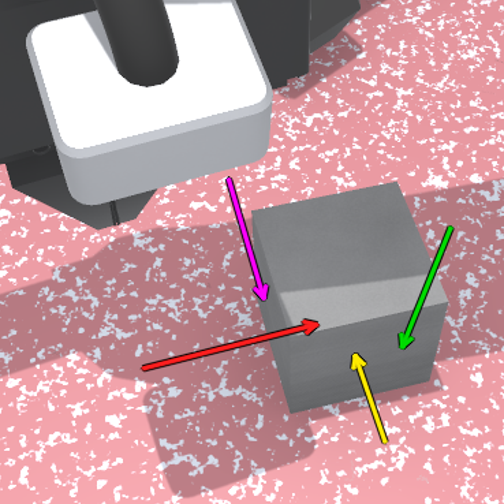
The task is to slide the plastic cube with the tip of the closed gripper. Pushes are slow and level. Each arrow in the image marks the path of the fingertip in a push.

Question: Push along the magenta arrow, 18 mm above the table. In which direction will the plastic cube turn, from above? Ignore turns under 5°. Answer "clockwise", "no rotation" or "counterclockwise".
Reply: counterclockwise

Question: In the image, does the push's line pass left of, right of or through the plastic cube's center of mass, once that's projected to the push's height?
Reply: Left of it

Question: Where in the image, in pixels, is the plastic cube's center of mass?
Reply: [343, 298]
